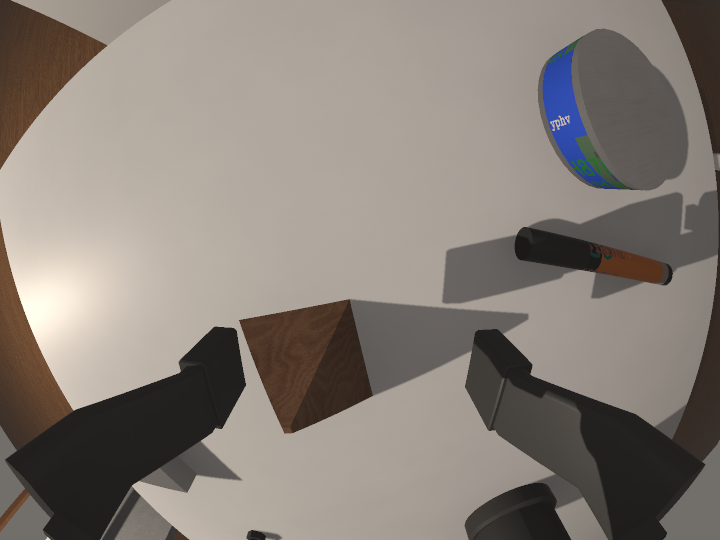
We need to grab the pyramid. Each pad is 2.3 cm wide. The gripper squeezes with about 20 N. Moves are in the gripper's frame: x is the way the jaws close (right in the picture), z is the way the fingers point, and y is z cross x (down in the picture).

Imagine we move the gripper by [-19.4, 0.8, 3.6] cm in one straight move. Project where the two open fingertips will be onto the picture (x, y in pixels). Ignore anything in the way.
[48, 309] and [110, 319]

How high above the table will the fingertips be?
0.7 cm

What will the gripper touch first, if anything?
The pyramid
